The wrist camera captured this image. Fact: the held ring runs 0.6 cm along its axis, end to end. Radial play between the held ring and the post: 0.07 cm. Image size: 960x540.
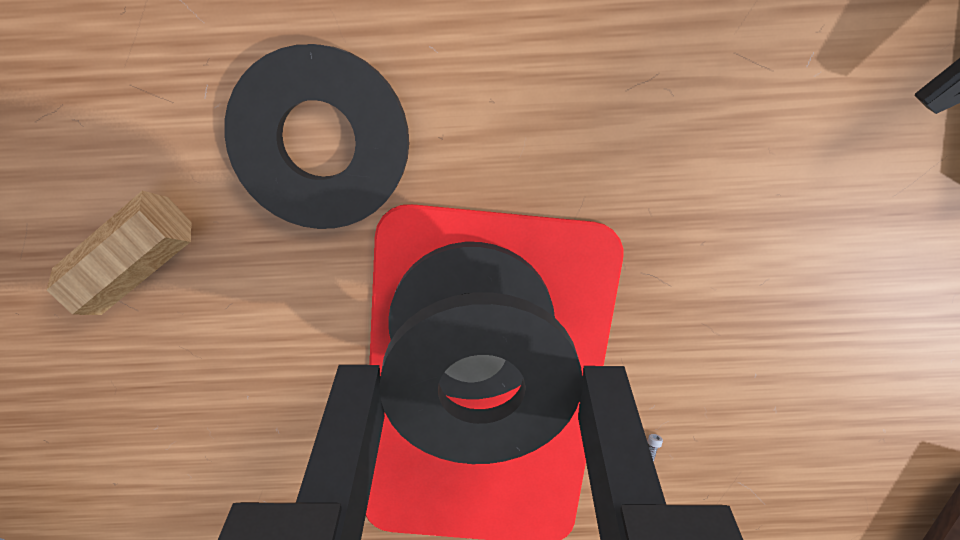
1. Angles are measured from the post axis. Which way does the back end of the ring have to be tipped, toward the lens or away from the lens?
Toward the lens
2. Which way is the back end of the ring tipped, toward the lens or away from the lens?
Away from the lens
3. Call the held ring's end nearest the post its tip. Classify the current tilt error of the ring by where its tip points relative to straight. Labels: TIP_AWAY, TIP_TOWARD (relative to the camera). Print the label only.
TIP_TOWARD
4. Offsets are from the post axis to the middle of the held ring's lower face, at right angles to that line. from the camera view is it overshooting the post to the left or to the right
to the right
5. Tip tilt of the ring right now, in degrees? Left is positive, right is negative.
+3°
